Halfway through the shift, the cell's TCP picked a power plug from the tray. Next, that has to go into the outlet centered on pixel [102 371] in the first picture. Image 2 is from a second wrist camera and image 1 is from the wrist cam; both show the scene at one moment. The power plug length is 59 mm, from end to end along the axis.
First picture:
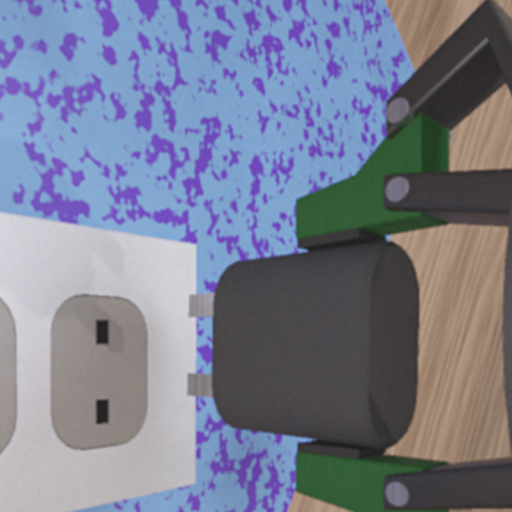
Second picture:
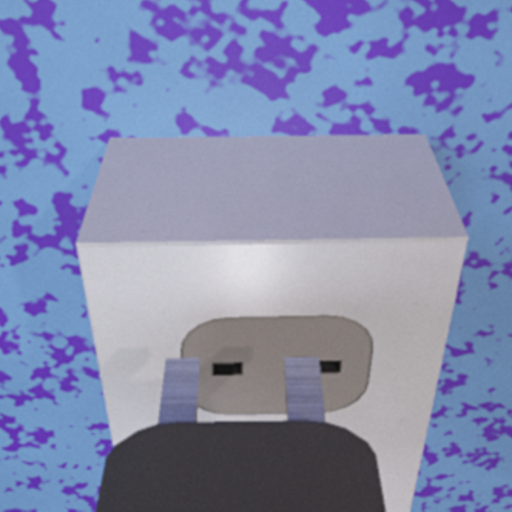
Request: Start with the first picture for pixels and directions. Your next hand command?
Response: Shift the power plug 8.0 mm toward the bottom of the picture and 21.0 mm to the near side. Then slide it straight in.

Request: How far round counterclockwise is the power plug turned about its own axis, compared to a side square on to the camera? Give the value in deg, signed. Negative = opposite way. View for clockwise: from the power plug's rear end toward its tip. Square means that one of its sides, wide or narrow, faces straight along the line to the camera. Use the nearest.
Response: -1
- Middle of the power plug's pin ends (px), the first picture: (191, 345)
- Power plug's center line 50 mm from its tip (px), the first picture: (355, 345)
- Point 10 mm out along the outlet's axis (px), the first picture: (125, 373)
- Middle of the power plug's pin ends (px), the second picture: (242, 362)
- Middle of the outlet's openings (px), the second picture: (276, 368)
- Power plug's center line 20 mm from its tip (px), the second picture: (241, 477)
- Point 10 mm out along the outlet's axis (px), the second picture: (278, 412)
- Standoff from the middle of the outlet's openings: 13.6 mm
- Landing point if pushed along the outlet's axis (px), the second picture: (242, 302)
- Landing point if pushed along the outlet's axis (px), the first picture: (158, 345)

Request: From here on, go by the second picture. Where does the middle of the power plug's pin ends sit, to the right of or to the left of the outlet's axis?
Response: Left

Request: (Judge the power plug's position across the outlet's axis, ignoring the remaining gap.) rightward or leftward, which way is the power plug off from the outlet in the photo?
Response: leftward
